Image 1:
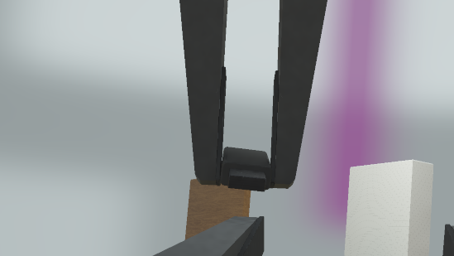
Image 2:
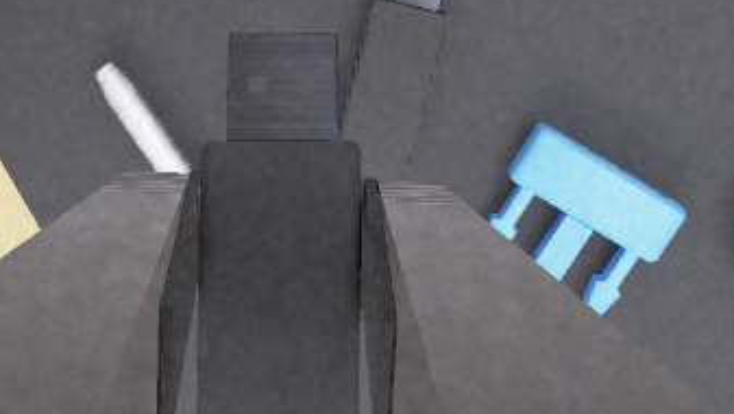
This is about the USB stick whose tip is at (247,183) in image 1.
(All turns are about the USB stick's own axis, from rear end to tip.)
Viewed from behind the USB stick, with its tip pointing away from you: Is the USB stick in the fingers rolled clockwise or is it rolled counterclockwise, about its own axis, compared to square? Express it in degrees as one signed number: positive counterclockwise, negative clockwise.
4
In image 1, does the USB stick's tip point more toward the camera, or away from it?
Toward
